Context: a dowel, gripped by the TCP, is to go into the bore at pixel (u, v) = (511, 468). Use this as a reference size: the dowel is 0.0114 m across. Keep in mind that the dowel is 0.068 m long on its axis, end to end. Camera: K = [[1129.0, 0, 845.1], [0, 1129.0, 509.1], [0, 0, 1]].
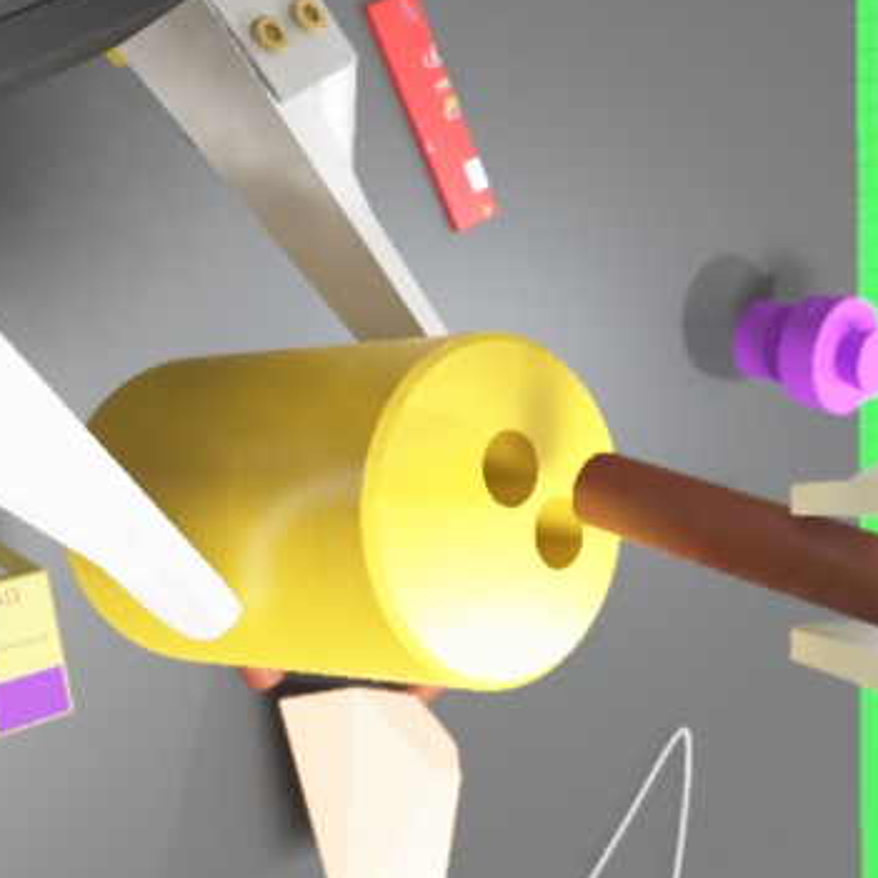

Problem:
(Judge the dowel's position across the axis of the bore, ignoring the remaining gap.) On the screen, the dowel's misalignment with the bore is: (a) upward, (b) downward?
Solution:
(b) downward
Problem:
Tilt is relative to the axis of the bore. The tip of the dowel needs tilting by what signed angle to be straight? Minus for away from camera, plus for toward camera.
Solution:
+3°
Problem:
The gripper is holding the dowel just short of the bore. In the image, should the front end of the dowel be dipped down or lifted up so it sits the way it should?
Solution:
down
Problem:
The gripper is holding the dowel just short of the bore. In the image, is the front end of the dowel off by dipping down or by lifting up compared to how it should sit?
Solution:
up
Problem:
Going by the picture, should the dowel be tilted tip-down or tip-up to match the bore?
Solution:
tip-down
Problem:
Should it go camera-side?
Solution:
Yes.
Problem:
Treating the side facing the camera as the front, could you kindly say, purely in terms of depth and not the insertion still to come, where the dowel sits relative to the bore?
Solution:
Behind it
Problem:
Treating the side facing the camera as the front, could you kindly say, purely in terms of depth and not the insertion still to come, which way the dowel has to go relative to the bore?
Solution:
Toward the front
